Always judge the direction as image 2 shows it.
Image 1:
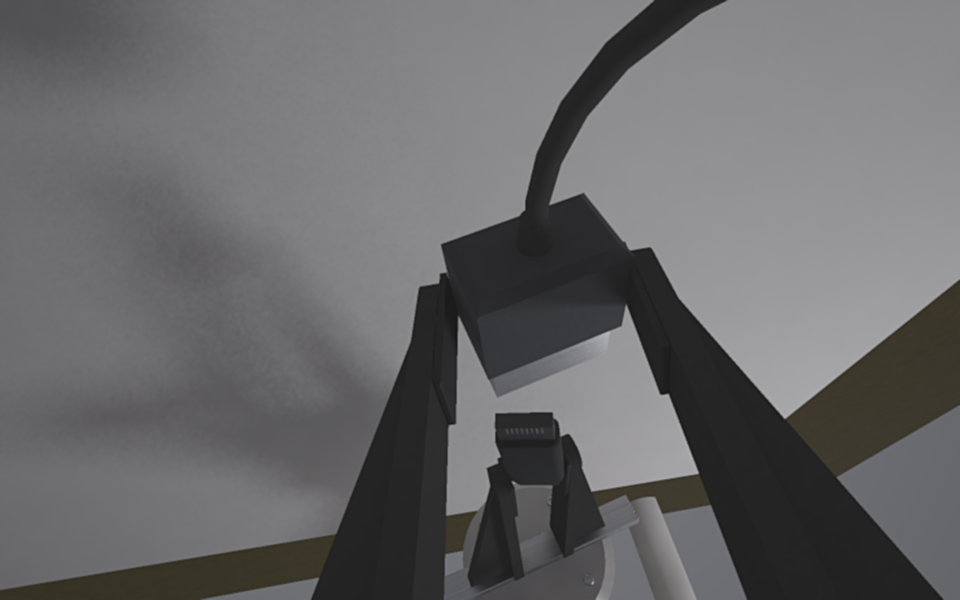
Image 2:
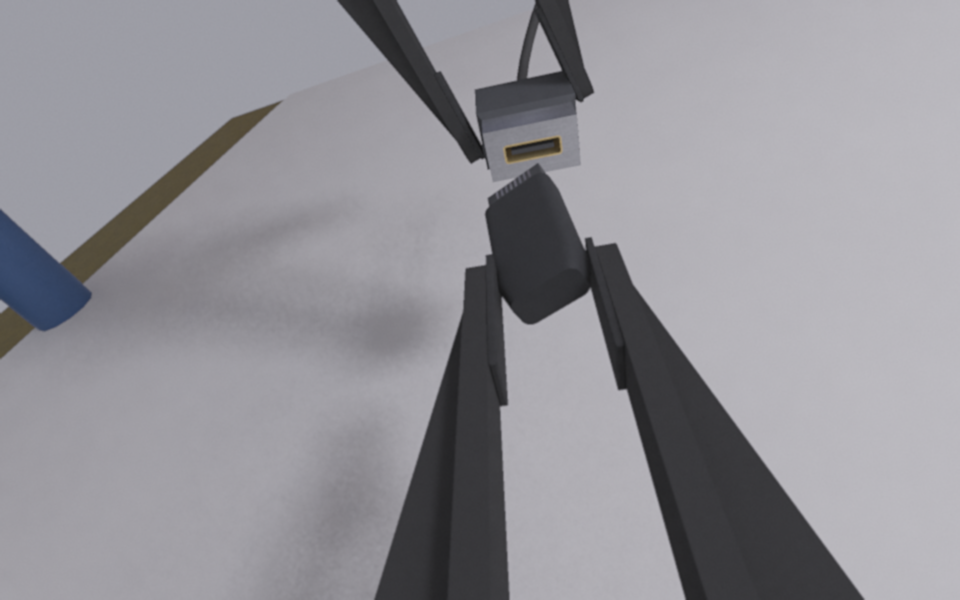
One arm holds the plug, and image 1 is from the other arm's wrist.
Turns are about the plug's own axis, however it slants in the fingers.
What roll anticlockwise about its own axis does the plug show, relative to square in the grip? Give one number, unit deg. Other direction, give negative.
24.6
